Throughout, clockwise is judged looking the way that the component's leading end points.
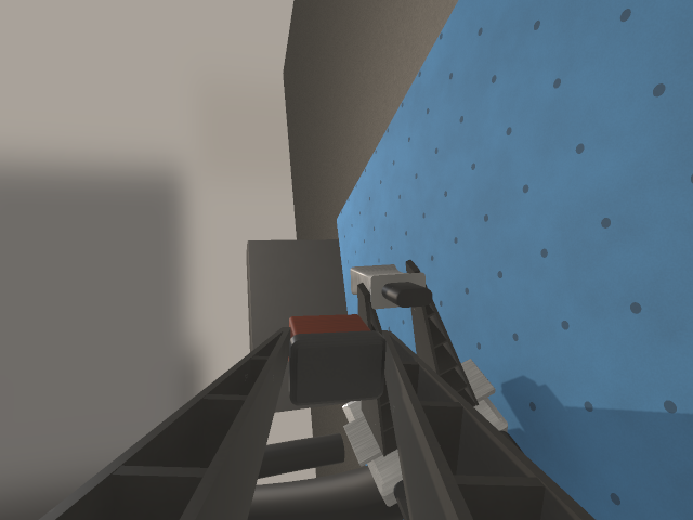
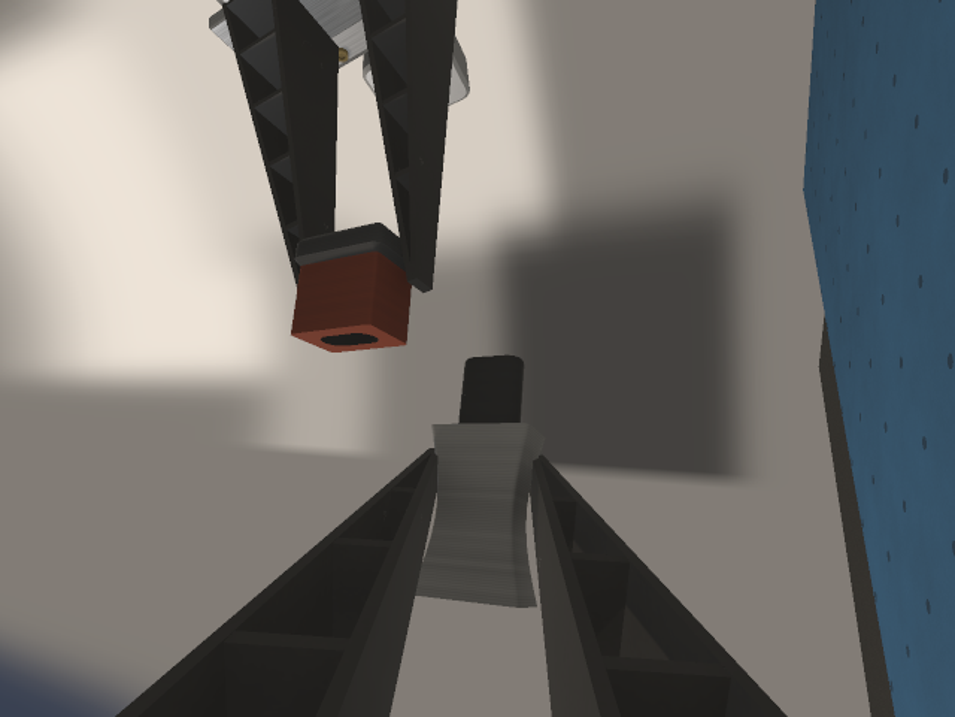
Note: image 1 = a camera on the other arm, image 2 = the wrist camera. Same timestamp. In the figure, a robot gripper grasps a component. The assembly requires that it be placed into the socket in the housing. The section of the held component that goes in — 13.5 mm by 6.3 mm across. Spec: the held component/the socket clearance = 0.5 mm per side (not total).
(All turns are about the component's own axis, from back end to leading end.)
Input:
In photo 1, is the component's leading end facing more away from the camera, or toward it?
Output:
toward
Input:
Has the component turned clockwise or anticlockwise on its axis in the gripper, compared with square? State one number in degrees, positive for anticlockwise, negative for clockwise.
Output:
22
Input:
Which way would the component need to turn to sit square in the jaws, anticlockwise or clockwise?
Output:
clockwise
